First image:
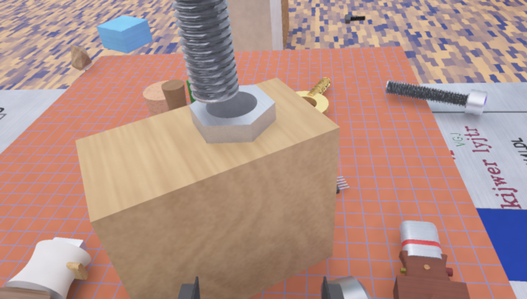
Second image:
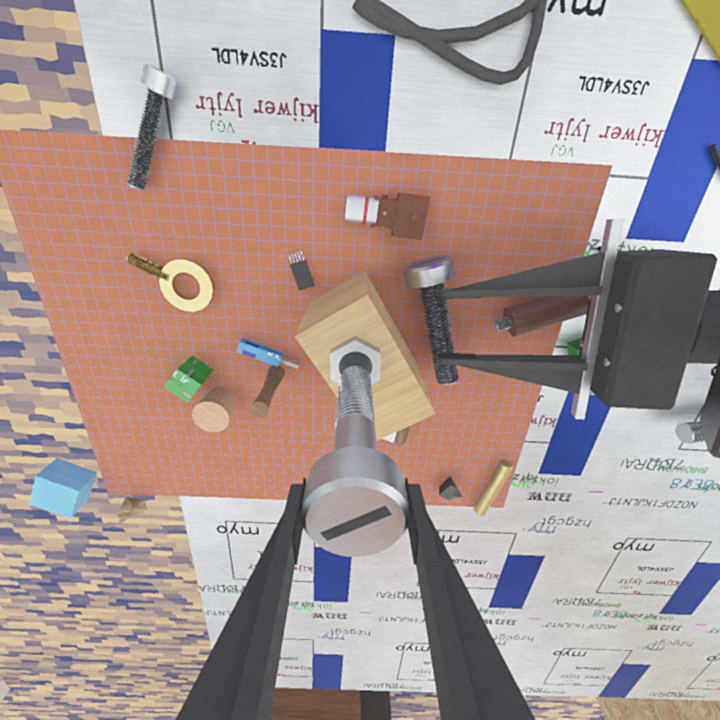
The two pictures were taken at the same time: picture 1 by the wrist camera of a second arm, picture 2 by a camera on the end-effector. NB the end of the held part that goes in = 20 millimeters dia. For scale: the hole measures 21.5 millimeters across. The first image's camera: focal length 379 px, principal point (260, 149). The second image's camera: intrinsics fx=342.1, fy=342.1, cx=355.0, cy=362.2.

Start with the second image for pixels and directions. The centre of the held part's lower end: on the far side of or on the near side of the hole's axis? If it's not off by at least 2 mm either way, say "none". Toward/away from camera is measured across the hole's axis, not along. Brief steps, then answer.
The second image: leading end at (355, 379), hole at (355, 367)
The first image: leading end at (215, 92), hole at (231, 104)
Let g be the gap along the axis, d the offset away from the second image's camera, and s the offset to the right in the second image
s ≈ 0.0 mm
In the second image it looks 7.8 mm out along the axis: 0.44 g + 0.9 d = 7.8
In the first image it looks 5.6 mm out along the axis: 0.86 g + 0.1 d - 0.49 s = 5.6
Solving: g = 5.8 mm, d = 5.8 mm
Answer: far side

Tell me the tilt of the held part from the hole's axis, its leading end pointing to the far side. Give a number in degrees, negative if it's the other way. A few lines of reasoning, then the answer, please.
If it were straight, the held part would be seen about 28° from end-on
It's seen about 28° from end-on
Its tail end leans 28 - 28 = 0°
Answer: 0

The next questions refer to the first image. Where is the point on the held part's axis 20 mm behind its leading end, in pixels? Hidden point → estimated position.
(207, 45)

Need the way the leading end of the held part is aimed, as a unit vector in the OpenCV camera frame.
[0.08, 0.79, 0.61]

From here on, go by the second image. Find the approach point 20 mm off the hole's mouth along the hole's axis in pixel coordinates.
(355, 382)

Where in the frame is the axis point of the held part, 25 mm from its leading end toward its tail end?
(355, 400)

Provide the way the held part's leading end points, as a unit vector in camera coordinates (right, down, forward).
[0.00, -0.42, 0.91]

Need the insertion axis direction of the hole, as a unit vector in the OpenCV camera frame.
[0.00, -0.42, 0.91]

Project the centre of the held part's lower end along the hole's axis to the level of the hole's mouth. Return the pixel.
(355, 375)

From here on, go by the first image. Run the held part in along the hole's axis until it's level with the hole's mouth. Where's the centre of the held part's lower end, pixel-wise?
(217, 104)
